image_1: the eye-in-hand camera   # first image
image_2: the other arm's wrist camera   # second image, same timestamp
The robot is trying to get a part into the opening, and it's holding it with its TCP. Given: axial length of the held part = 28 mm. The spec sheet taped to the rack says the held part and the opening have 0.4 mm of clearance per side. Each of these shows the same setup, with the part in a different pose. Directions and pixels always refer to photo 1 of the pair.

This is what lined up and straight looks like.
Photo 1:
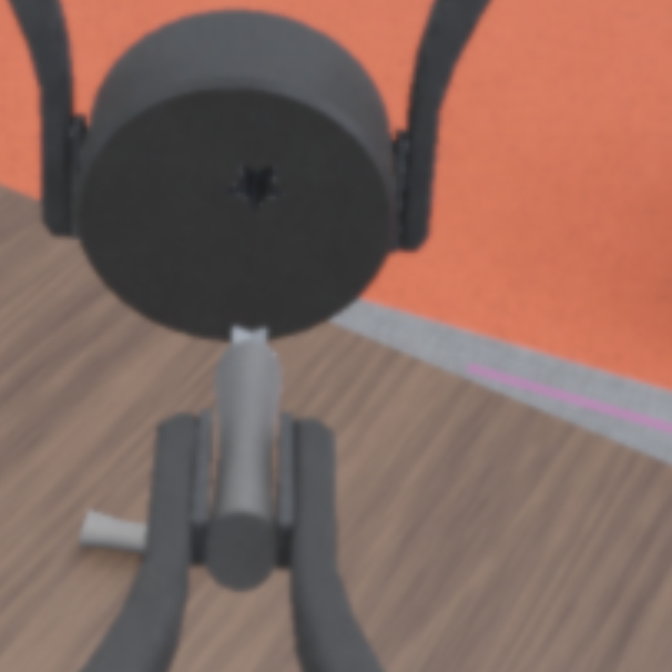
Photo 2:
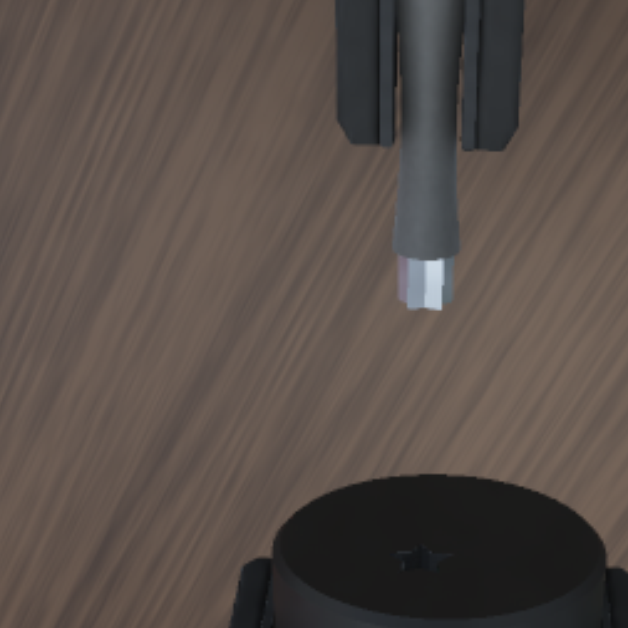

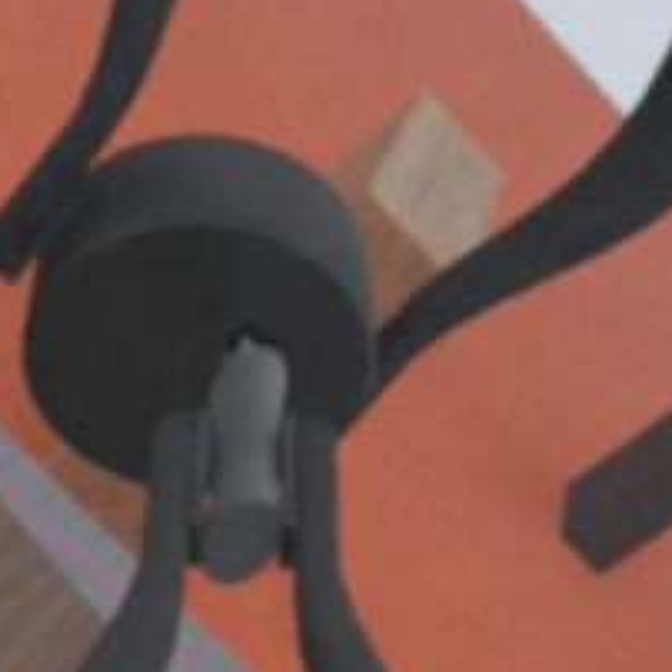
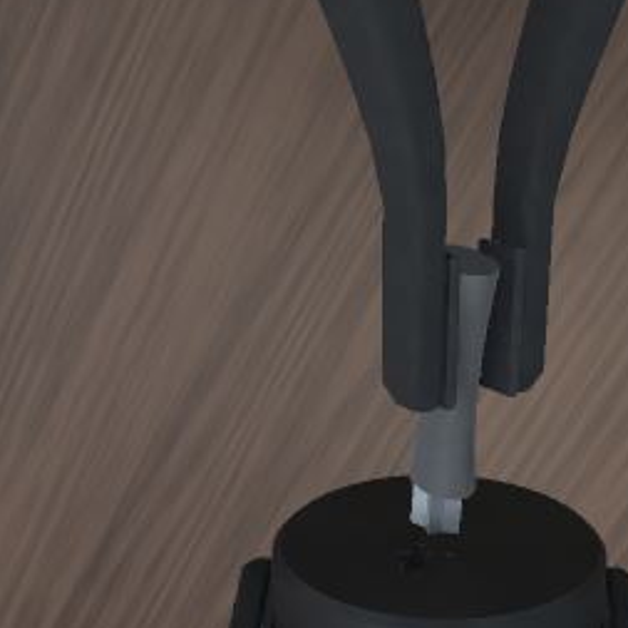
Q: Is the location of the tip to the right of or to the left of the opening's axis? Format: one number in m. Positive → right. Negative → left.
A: 0.0002
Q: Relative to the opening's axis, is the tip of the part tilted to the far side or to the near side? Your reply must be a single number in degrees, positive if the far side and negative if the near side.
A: 3
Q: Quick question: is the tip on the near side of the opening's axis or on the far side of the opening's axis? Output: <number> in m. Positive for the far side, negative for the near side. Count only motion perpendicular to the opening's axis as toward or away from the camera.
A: -0.0029
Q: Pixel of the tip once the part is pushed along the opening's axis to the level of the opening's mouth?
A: (249, 325)

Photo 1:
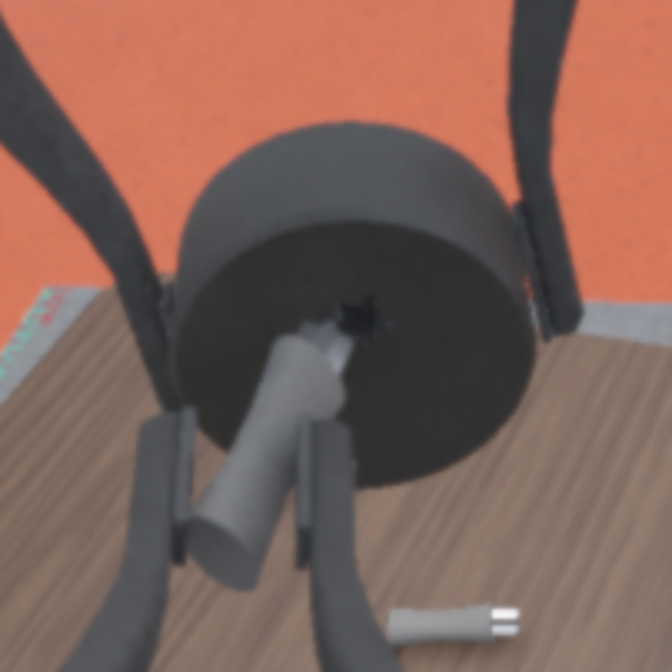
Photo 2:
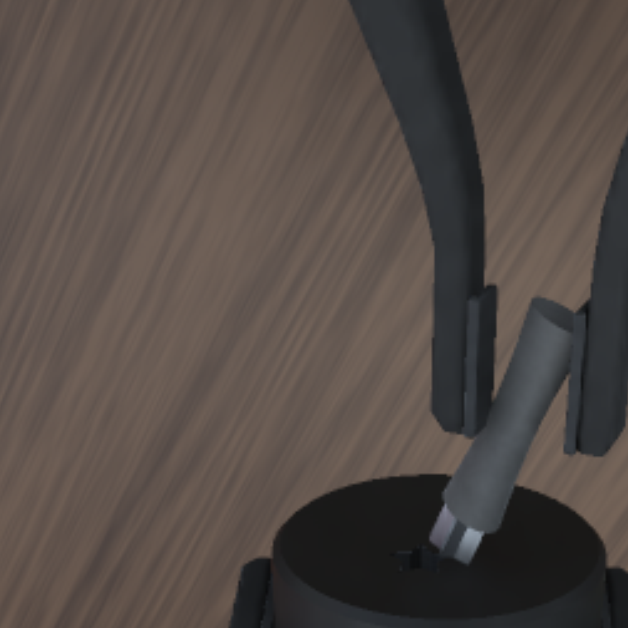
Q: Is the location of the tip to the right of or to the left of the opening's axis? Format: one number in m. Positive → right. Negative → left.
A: -0.0032
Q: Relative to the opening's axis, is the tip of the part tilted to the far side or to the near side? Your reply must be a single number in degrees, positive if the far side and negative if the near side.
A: -6
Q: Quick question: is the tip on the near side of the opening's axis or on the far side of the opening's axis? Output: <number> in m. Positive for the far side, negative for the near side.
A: 0.0009
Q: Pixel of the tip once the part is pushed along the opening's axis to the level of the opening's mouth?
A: (327, 330)

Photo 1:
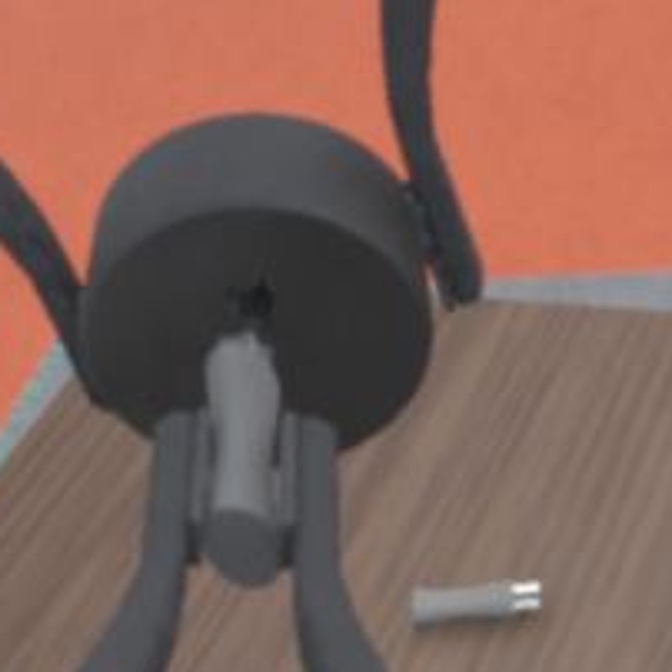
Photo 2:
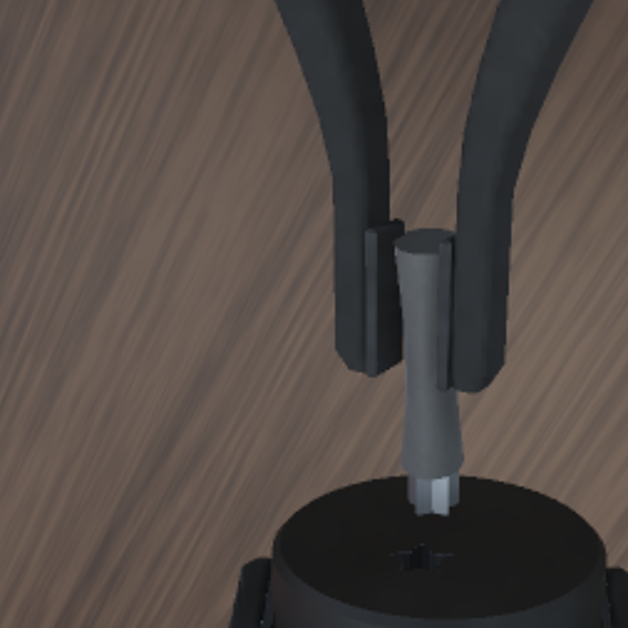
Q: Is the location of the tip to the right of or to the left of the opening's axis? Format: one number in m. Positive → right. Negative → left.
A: -0.0011
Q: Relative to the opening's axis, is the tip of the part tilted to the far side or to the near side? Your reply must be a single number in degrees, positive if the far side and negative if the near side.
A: 2
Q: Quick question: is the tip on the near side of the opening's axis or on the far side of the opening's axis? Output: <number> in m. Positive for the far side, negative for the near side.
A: 0.0007
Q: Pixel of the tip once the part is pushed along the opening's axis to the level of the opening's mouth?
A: (244, 309)

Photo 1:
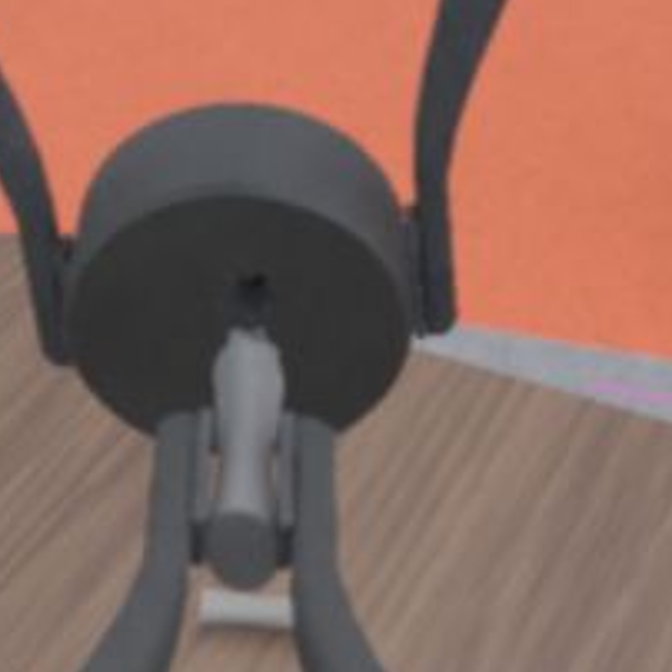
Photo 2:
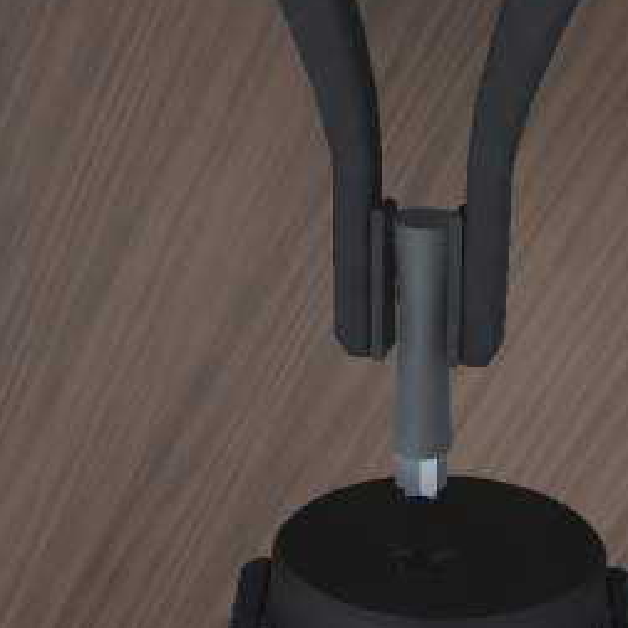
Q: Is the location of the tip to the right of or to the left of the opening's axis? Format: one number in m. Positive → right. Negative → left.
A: 0.0001
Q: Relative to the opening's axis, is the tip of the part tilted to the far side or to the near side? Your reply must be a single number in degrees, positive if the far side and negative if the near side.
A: 0
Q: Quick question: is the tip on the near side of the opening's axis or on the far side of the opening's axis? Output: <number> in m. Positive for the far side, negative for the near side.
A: -0.0002
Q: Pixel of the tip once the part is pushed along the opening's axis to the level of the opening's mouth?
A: (252, 293)
